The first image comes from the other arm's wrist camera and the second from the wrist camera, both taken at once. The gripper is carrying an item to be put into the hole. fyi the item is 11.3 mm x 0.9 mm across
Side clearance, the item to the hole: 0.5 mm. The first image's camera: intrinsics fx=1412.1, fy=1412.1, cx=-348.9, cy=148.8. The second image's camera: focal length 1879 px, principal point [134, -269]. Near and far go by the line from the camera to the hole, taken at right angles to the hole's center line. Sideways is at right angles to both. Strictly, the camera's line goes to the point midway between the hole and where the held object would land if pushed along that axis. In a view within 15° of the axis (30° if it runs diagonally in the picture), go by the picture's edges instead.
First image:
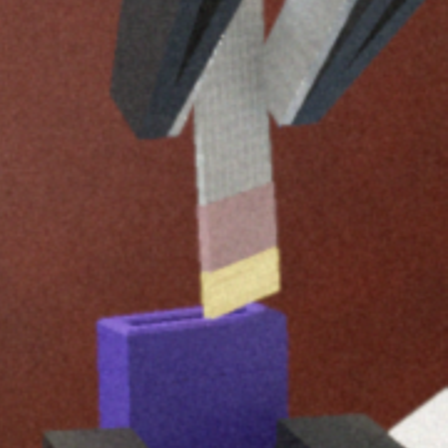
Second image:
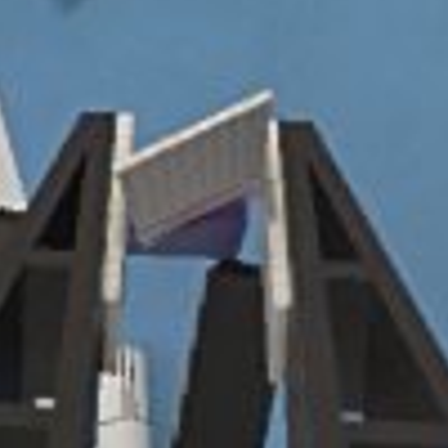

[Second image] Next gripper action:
Tilt the item's back end 2° right, pivoting on its tip. Roll it 27° clockwise, as seen from its back end. Move the item 4 mm left and 2 mm up in the image. Then push it straight in.

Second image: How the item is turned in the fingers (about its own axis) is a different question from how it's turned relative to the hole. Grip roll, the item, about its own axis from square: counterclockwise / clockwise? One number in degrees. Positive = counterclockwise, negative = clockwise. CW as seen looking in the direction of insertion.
27
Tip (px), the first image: [242, 302]
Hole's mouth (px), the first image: [191, 315]
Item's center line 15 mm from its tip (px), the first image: [233, 137]
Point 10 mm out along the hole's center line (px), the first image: [188, 206]
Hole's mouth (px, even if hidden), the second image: [157, 191]
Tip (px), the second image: [202, 215]
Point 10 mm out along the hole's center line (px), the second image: [158, 172]
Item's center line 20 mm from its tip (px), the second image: [198, 178]
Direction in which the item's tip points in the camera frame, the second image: [0.05, 0.38, 0.93]
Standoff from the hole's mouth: 1 mm
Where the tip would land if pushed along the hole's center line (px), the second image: [202, 217]
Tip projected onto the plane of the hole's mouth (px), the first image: [242, 315]

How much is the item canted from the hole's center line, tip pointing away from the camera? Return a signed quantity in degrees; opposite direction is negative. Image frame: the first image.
1

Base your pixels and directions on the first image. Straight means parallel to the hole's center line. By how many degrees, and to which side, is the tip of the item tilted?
2° to the right

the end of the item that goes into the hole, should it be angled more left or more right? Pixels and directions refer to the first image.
left
